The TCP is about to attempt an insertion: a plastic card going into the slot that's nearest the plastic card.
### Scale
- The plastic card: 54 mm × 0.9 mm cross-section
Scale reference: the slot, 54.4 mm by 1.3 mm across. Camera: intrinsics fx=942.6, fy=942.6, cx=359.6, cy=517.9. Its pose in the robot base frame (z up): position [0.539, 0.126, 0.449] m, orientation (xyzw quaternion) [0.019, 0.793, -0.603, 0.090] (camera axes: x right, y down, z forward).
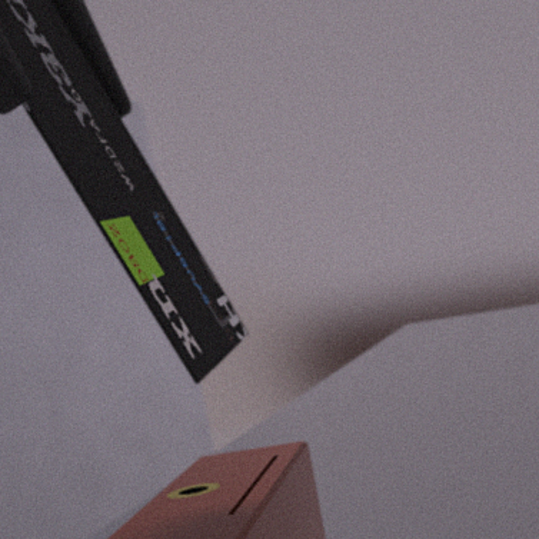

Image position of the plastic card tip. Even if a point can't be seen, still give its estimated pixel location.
x=225, y=356

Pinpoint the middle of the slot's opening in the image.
x=256, y=481

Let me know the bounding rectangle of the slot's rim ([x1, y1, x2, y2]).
[228, 456, 278, 513]

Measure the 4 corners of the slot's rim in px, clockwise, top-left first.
x=273, y=456, x=278, y=456, x=234, y=513, x=228, y=513

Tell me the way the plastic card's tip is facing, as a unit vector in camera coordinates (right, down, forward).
[0.49, 0.83, 0.28]

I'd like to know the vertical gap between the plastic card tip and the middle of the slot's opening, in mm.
27.4

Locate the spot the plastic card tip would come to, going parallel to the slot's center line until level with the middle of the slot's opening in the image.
x=250, y=478

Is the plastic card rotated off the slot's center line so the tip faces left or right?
right

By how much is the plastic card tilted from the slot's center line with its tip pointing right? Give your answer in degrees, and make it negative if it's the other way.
20

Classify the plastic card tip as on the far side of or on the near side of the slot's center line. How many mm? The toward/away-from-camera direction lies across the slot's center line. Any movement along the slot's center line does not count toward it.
4.8 mm to the far side

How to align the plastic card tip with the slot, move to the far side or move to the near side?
near side

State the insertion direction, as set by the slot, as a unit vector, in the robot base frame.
[0.00, 0.00, -1.00]

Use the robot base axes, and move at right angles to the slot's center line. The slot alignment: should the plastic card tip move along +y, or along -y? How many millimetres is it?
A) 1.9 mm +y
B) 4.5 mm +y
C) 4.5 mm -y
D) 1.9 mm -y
B

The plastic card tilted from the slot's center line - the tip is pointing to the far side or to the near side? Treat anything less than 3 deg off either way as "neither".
neither

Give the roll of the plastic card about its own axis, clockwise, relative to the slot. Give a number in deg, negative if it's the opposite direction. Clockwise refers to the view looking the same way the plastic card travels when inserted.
1
